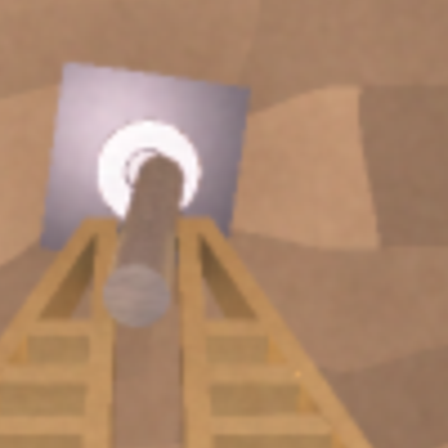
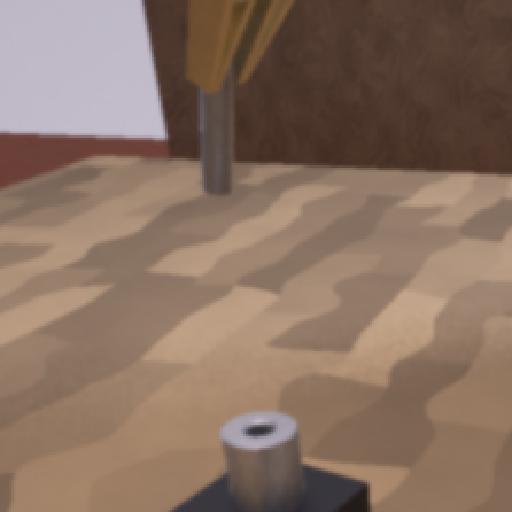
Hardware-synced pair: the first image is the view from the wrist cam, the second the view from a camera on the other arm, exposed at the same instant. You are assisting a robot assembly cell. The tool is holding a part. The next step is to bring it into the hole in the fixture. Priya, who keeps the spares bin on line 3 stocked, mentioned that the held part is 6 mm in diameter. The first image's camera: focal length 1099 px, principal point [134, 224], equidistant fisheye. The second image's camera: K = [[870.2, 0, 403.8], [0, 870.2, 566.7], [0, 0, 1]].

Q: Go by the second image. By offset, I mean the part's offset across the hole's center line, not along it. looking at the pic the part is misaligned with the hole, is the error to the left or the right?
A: to the left

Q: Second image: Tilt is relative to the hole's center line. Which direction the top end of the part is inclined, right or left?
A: It is inclined to the right.

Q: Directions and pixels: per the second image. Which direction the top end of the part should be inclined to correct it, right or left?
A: It should be inclined to the left.

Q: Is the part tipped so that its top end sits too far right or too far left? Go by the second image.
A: right

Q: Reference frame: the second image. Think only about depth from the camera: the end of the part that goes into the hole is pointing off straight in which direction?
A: Away from the camera

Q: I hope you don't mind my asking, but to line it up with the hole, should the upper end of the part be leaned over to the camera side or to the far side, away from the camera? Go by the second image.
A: Far side
